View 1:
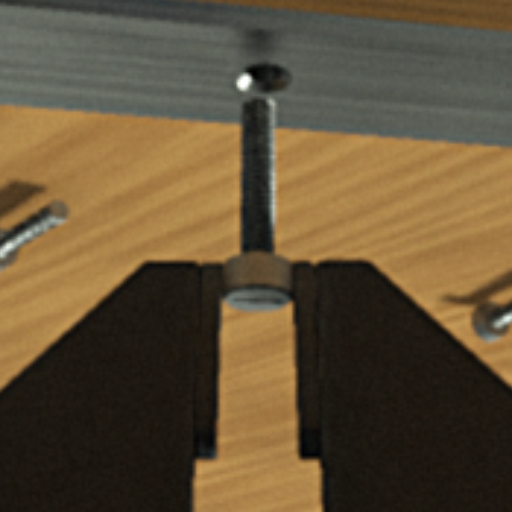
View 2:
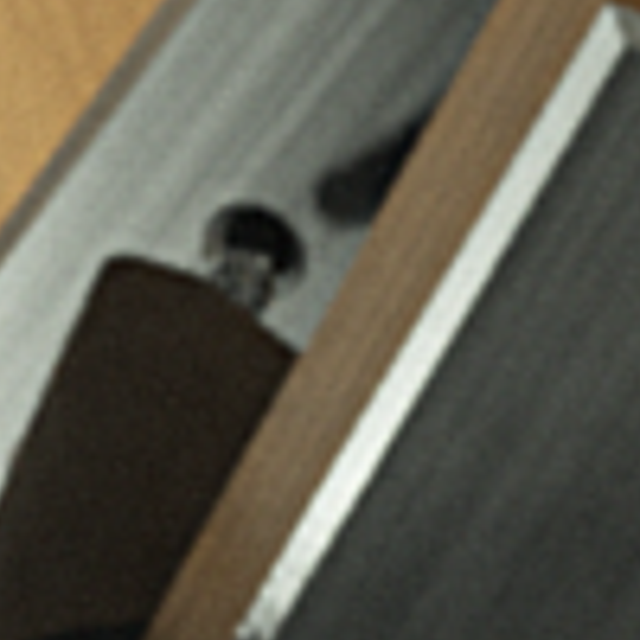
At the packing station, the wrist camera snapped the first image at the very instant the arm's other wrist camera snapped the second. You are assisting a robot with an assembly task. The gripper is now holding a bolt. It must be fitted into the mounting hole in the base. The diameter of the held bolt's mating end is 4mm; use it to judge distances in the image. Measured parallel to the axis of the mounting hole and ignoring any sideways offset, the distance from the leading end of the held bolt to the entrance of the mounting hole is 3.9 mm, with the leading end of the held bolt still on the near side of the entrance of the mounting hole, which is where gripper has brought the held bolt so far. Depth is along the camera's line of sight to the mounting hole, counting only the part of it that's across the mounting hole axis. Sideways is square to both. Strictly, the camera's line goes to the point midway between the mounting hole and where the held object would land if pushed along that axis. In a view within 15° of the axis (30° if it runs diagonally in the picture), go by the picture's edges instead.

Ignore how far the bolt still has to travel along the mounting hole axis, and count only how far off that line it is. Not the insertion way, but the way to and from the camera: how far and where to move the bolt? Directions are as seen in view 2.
0.8 mm farther from the camera
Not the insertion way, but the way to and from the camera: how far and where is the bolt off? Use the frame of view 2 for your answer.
0.8 mm too close to the camera
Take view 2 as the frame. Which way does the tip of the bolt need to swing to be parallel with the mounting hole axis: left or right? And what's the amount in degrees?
Left, 1 deg
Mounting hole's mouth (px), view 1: (264, 78)
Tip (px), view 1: (258, 105)
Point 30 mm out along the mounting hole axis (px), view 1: (264, 321)
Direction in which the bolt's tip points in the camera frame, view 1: [0.00, -0.90, 0.45]
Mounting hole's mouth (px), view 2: (254, 252)
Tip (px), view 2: (244, 279)
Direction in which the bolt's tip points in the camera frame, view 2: [0.40, -0.43, 0.81]
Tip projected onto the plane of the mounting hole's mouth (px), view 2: (267, 248)
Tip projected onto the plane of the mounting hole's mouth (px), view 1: (258, 75)
